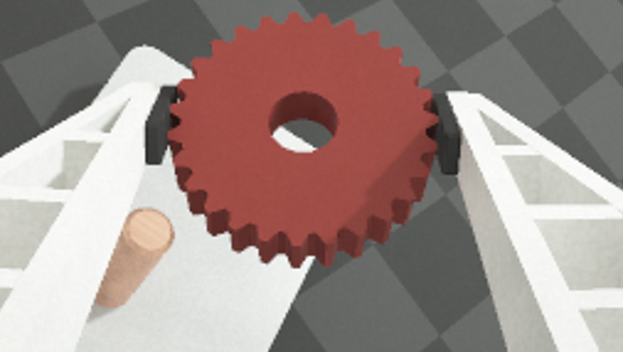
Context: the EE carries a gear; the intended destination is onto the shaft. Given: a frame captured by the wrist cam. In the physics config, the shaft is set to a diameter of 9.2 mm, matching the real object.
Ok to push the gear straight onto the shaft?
Not yet. Swing the gear's upper end 21° right, pivoting on its bottom. Shift the gear 1.3 cm left. Then slide it straight on.

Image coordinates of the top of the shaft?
[150, 229]

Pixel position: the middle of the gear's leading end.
[302, 148]

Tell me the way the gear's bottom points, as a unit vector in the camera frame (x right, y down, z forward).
[0.05, 0.62, 0.78]

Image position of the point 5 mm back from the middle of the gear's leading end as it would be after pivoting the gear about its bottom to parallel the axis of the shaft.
[315, 132]

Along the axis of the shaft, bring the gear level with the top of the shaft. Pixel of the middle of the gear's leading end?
[220, 240]
